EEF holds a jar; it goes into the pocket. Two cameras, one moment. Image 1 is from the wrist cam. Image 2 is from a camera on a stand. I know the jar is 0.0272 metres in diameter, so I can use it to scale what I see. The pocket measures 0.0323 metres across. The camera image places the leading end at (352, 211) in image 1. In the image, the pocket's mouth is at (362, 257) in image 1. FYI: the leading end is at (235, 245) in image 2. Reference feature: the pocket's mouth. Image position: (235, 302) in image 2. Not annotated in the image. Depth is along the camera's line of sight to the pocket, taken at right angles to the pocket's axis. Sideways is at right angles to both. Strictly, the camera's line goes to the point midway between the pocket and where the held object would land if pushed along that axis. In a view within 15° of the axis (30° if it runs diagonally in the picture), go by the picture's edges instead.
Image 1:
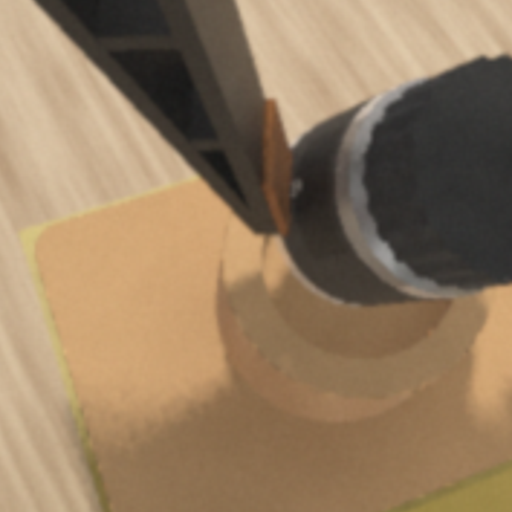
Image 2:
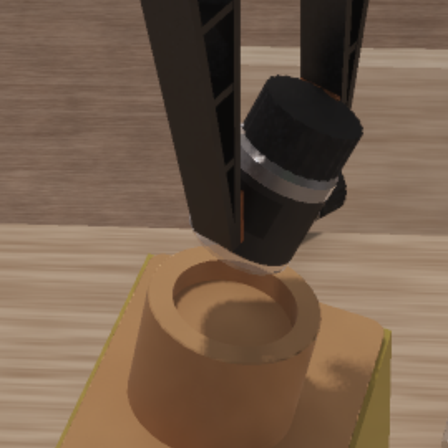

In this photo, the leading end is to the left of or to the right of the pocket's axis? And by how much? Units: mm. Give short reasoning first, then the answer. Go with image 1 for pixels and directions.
Leading end at (352, 211), pocket at (362, 257)
Gap along the axis ≈ 20.8 mm
Pushed straight in, it lands at (333, 247)
Its miss has a component of 30.2 px to the left
Scale that way ≈ 6.24 px/mm
Offset = 30.2 / 6.24 = 4.8 mm
=> 4.8 mm left
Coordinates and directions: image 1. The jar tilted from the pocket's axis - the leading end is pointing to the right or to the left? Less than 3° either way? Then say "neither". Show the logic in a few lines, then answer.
Leading end at (352, 211)
30 mm back along its center line: (461, 181)
If it were straight, that would be at (388, 142)
The difference has a component of 82.5 px to the right
At about 8.43 px/mm, that's 82.5 / 8.43 = 9.8 mm
Its rear end leans asin(9.8 / 30) = 19° that way, so its leading end points to the left
=> left
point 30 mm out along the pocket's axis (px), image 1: (395, 206)
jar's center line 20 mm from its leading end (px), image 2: (273, 179)
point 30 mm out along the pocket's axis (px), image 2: (258, 211)
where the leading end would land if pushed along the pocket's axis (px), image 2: (219, 307)
